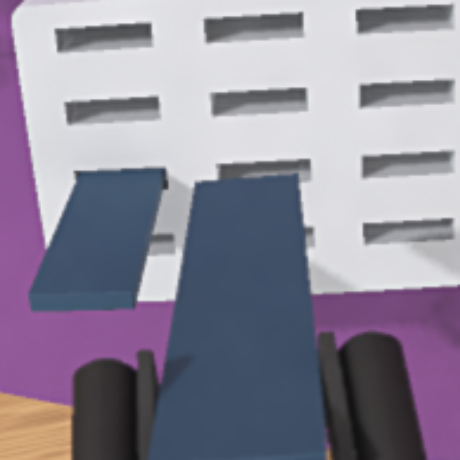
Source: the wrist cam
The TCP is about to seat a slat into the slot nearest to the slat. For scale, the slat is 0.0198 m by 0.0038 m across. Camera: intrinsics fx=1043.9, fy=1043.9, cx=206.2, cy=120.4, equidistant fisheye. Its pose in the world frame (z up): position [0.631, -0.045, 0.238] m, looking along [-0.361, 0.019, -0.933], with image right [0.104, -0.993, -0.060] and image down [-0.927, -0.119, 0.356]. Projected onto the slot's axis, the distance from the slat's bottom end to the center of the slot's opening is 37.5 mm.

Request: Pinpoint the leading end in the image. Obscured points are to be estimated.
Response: (247, 186)
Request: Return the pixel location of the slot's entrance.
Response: (259, 102)
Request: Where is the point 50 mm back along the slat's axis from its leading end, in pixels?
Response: (243, 304)
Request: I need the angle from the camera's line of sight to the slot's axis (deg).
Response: 20°
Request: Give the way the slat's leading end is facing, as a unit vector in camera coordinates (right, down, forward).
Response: [0.05, -0.29, 0.96]
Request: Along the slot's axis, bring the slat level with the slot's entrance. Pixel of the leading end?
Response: (251, 117)
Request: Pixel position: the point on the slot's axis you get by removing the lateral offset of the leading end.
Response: (256, 169)
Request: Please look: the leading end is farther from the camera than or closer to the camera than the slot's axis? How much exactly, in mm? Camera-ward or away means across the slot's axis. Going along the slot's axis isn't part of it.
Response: farther, 3.6 mm
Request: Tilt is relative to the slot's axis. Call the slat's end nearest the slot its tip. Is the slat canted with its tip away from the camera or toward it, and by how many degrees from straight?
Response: Tip away from the camera, 4°
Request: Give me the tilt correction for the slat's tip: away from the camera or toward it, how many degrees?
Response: Toward the camera, 4°
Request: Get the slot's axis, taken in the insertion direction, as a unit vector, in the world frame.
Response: [0.00, 0.00, -1.00]
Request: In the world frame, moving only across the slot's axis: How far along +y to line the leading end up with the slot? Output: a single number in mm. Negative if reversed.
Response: -1.3
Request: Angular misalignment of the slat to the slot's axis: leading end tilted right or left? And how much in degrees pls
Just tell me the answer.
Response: left, 1°
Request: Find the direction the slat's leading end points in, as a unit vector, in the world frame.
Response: [-0.07, 0.01, -1.00]
